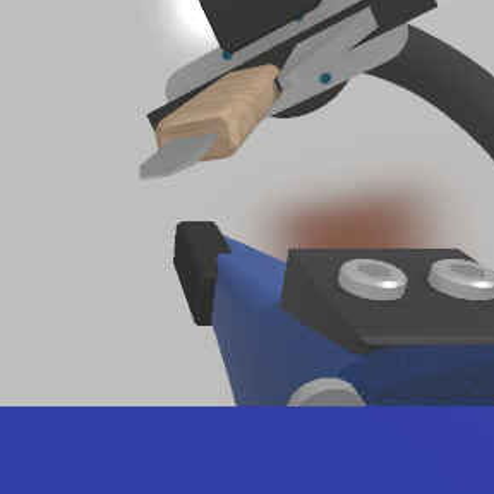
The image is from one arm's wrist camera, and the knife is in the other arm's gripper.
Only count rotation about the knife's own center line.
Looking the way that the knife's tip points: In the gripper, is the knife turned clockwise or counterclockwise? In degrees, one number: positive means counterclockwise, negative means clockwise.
15.8

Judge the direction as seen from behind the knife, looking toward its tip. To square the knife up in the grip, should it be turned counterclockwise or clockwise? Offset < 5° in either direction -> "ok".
clockwise

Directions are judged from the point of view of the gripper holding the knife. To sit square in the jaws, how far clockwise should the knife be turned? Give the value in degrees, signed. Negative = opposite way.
15.8

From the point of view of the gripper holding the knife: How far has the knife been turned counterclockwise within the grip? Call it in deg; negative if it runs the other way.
15.8
